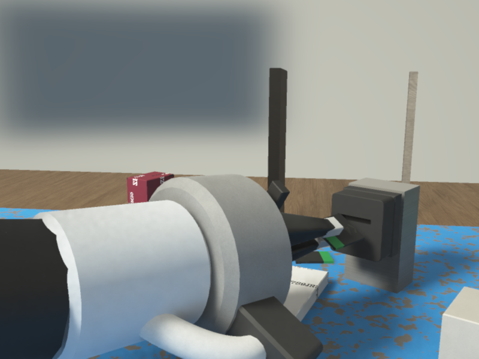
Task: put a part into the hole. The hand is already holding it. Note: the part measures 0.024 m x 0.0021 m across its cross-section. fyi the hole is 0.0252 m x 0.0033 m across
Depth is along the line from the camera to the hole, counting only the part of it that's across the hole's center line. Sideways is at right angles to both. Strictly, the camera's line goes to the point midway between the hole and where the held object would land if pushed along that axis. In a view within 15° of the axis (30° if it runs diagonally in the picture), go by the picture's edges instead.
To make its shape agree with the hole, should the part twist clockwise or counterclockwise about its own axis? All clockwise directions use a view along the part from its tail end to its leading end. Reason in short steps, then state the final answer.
Across its leading end, its midline runs from [339, 214] to [364, 238]
Matched to the hole, that would run from [336, 222] to [367, 229]
So it's rolled about 31° clockwise
Answer: Counterclockwise
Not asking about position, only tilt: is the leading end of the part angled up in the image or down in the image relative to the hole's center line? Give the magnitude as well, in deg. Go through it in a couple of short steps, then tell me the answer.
Leading end at [351, 226]
10 mm back along its center line: [342, 229]
If it were straight, that would be at [344, 229]
The difference has a component of 0.7 px up in the image
At about 1.54 px/mm, that's 0.7 / 1.54 = 0.5 mm
Its tail end leans asin(0.5 / 10) = 3° that way, so its leading end points down in the image
Answer: Down, 3°
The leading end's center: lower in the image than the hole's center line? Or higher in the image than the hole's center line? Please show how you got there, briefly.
Leading end at [351, 226], hole at [353, 218]
Gap along the axis ≈ 6.9 mm
Pushed straight in, it lands at [356, 223]
Its miss has a component of 5.7 px down in the image
Scale that way ≈ 1.49 px/mm
Offset = 5.7 / 1.49 = 3.8 mm
Answer: Lower
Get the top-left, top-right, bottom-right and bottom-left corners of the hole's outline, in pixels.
[337, 213], [371, 219], [370, 224], [337, 217]
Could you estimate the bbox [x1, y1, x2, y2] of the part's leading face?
[338, 213, 365, 239]
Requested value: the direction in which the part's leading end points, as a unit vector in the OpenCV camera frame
[0.72, -0.14, 0.68]
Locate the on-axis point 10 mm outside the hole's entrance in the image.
[346, 221]
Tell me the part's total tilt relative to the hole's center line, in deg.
5°
